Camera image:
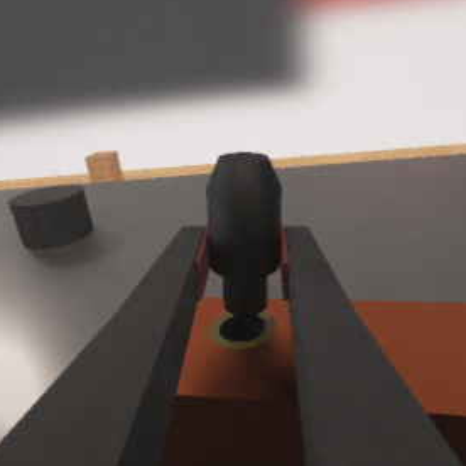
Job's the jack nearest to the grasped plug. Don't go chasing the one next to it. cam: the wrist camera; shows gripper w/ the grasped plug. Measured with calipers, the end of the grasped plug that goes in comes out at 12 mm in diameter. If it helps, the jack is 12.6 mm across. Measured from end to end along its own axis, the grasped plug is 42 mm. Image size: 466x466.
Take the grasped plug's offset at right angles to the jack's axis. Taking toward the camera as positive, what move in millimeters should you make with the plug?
3.8 mm
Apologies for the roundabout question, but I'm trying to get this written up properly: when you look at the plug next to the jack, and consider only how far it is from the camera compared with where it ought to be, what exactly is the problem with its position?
It's too far from the camera
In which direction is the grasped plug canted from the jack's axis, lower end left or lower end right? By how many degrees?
Left, 5°
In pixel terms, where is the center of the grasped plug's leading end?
(245, 309)
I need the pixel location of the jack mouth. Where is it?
(242, 327)
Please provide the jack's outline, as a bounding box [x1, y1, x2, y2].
[219, 314, 265, 342]
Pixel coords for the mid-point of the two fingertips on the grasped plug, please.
(245, 241)
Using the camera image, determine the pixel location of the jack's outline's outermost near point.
(244, 341)
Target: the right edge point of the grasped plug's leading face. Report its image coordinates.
(261, 308)
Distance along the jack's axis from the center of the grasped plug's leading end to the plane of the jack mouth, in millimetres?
3.1 mm
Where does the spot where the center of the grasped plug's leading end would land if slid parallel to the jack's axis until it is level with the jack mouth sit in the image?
(246, 318)
